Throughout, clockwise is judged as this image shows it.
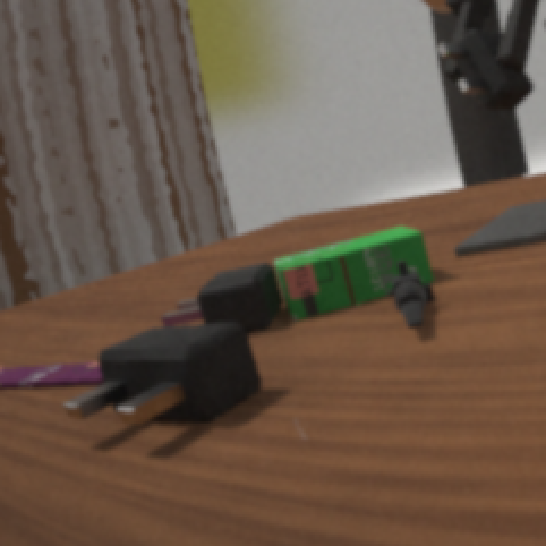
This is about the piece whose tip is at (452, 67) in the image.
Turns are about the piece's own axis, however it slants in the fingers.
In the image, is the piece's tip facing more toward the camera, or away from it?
toward

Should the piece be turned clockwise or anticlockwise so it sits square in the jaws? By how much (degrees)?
clockwise, 27°
